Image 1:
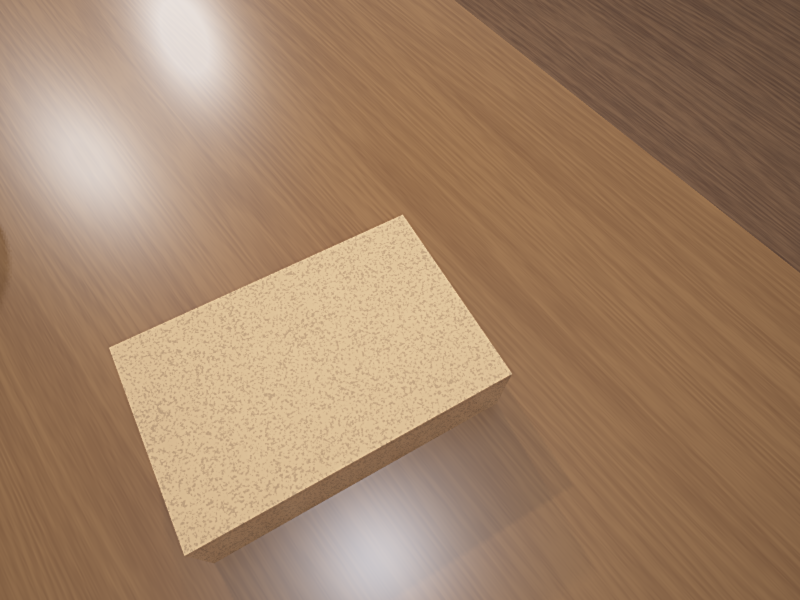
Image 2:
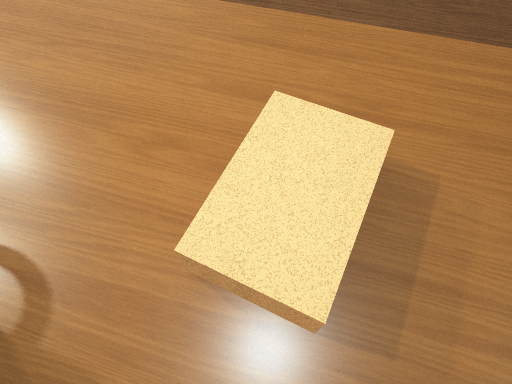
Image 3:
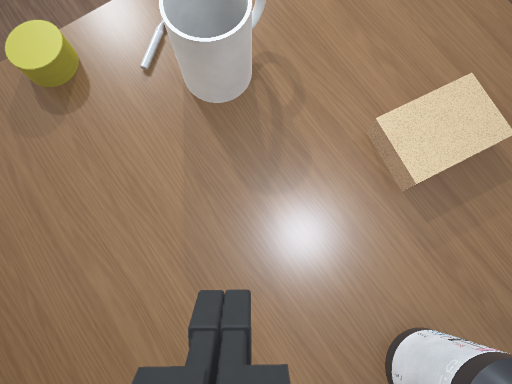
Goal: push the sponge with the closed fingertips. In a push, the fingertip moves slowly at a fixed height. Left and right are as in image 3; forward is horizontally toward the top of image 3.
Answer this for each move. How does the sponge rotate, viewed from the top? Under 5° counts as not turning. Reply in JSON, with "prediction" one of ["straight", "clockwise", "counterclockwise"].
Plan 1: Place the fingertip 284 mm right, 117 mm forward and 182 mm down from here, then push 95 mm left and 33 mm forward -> {"prediction": "counterclockwise"}
